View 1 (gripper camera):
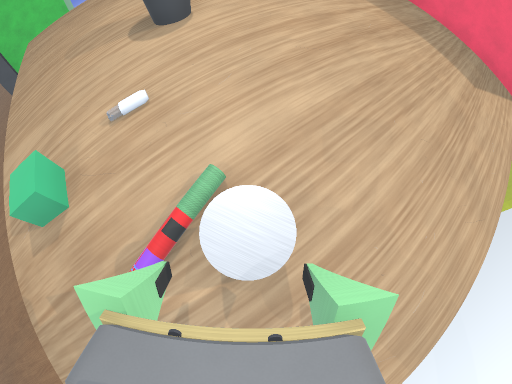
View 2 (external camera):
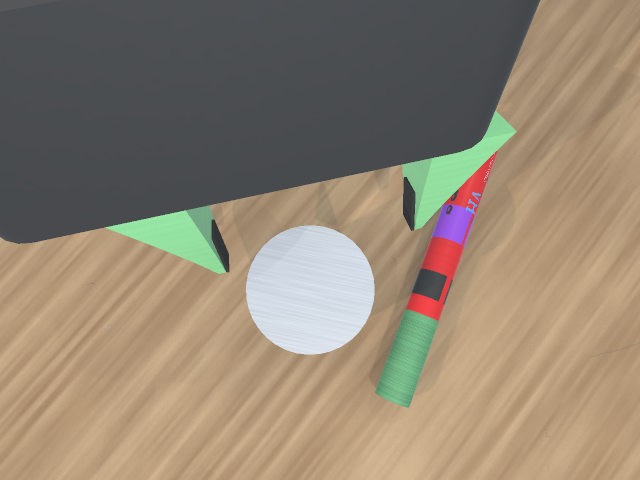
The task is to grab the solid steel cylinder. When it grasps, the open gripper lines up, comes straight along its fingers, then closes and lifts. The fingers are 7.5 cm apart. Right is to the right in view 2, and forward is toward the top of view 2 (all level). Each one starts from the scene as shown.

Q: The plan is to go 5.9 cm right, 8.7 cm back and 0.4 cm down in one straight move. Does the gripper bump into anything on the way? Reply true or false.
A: true

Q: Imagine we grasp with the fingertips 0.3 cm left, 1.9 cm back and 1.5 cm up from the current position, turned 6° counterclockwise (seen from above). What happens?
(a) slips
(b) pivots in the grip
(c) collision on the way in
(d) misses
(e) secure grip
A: e

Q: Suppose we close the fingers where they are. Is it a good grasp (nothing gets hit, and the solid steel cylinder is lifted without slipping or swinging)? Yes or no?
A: No

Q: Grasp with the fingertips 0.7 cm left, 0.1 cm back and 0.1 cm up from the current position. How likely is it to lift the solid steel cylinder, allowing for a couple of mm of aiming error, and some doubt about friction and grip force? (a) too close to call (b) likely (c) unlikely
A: c

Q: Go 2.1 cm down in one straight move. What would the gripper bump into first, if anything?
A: Nothing

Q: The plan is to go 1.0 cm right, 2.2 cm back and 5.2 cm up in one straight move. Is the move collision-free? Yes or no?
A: Yes

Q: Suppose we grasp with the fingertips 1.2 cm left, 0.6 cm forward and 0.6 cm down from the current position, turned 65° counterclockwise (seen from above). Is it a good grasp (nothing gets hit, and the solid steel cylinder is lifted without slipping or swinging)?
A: No.

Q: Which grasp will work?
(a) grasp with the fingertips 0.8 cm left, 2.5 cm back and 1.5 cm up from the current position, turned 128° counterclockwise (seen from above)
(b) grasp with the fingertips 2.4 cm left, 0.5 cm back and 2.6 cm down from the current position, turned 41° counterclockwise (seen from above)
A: (a)

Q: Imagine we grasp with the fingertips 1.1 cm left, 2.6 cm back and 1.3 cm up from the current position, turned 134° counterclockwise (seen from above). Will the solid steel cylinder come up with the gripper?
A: Yes

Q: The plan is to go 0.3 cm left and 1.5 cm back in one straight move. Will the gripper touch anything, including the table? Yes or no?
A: No
